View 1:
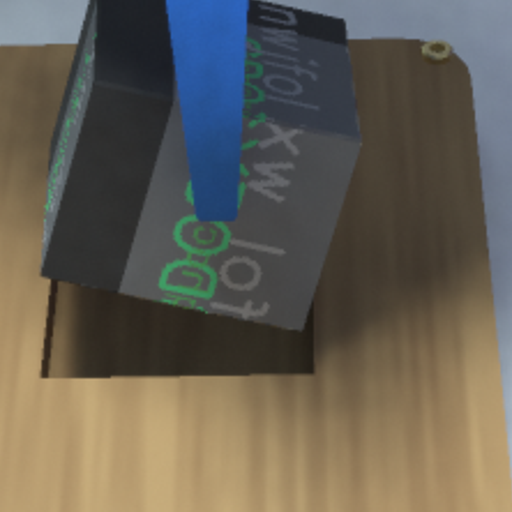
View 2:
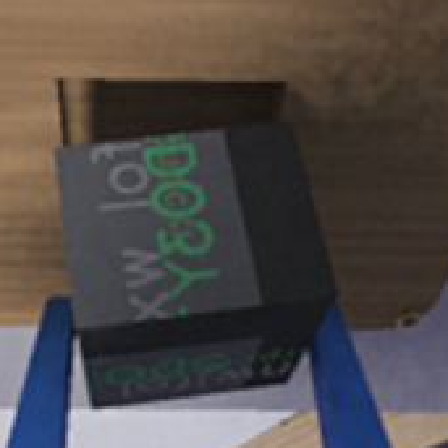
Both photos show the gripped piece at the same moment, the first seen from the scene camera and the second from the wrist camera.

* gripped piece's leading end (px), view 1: [170, 236]
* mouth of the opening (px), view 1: [181, 286]
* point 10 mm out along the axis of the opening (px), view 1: [178, 235]
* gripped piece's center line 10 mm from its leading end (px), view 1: [187, 181]
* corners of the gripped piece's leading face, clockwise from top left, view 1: [52, 148], [287, 200], [297, 331], [42, 277]
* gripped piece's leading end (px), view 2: [168, 200]
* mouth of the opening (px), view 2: [167, 172]
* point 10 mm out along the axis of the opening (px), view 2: [168, 206]
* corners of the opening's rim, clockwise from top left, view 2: [56, 78], [286, 81], [257, 248], [71, 246]
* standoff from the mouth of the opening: 9.8 mm
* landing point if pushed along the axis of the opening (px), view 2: [167, 167]
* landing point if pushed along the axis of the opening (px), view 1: [173, 287]
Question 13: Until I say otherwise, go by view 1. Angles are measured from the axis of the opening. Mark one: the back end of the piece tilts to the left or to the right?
right
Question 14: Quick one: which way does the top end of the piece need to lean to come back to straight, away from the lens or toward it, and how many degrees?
Toward the lens, 8°
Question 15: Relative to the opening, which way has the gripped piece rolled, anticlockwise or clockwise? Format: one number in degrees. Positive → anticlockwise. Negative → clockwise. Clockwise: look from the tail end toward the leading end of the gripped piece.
+1
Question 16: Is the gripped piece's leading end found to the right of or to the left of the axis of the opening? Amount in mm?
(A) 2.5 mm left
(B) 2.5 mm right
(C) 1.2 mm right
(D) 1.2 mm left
D
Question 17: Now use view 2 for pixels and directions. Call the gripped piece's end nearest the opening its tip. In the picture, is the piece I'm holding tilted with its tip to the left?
Yes
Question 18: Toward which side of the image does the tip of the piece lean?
Left
